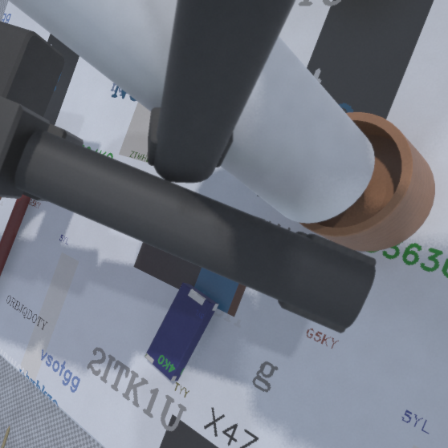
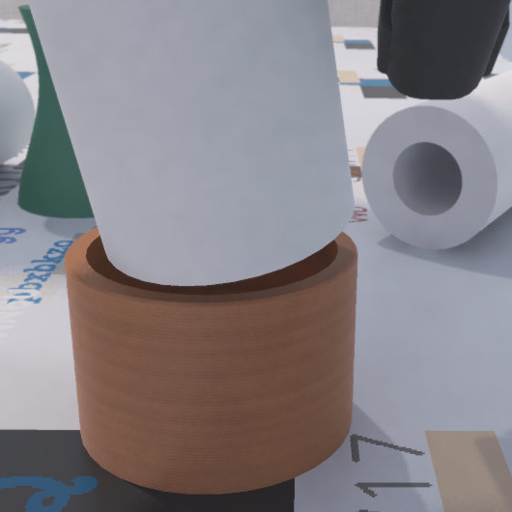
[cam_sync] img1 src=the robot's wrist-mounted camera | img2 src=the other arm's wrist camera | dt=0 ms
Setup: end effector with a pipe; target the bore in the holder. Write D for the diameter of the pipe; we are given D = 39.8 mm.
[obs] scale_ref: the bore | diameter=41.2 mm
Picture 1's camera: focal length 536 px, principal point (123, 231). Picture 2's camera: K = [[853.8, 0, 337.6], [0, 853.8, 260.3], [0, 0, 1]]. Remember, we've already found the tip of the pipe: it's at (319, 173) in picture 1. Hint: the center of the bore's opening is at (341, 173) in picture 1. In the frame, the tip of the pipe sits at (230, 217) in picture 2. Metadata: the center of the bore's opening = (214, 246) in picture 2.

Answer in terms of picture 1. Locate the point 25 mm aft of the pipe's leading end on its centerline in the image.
(284, 140)
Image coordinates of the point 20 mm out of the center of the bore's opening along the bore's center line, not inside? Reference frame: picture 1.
(319, 157)
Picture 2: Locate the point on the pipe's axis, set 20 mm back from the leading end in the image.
(204, 97)
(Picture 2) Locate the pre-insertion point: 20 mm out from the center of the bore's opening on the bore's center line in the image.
(211, 127)
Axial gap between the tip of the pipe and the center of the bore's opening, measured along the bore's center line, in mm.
6.6 mm
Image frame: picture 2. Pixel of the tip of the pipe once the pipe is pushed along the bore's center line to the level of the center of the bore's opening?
(231, 256)
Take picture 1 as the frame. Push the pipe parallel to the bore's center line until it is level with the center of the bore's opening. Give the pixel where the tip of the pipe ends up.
(326, 178)
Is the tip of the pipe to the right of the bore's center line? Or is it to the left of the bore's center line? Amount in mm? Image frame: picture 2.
Right, 2.7 mm
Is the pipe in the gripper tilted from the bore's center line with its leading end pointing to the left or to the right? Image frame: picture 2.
Right
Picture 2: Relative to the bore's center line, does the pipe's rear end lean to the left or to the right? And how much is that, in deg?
Left, 10°
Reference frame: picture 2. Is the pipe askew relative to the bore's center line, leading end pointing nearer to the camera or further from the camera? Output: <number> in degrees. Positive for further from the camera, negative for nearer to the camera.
+9
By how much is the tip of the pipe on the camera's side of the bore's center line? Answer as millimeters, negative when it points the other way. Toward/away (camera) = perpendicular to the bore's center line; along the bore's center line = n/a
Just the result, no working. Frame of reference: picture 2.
+5.0
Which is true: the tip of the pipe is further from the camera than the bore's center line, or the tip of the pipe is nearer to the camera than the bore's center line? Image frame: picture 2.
Nearer
